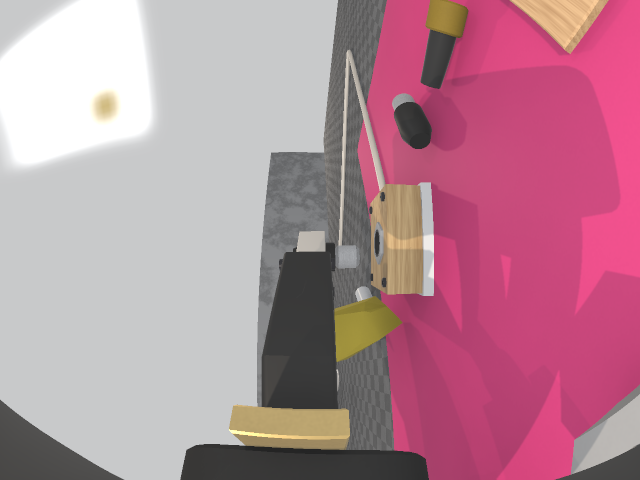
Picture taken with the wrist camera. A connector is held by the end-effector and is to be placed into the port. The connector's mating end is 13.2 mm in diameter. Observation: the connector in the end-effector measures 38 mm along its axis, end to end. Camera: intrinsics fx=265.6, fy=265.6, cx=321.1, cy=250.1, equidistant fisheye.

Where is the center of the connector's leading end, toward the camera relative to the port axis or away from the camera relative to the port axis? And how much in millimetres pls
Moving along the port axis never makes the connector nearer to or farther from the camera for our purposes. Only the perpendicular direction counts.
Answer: Hard to tell from this view: somewhere between 7.0 mm toward and 7.0 mm away. A closer look or another angle would help.
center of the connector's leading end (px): (358, 256)
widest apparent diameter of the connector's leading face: 16 px
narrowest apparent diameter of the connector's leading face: 2 px
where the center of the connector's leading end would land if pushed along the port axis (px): (375, 256)
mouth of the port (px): (377, 243)
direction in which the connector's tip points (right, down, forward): [1.00, -0.02, -0.01]
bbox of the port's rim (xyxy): [374, 231, 379, 254]
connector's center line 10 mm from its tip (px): (341, 256)
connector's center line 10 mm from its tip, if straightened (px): (341, 256)

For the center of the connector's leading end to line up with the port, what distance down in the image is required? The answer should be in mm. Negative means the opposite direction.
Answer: -7.7

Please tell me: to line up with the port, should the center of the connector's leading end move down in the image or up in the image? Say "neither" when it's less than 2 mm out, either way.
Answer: up
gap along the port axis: 10.0 mm
